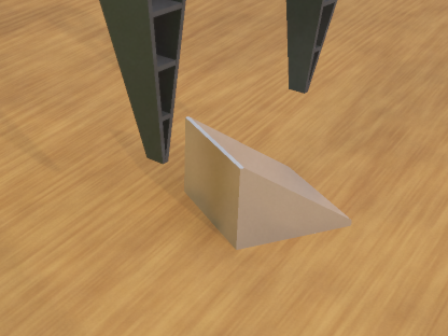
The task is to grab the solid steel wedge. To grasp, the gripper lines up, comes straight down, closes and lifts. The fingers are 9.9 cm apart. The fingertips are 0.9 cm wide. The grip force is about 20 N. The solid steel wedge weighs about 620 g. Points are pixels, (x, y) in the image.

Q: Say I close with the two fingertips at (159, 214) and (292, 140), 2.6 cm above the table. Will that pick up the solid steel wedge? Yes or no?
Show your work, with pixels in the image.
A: Way in: clear.
The fingers overlap it by 1.5 cm from their tips.
They meet a corner or a slope.
That's too steep for friction to hold.
Answer: No
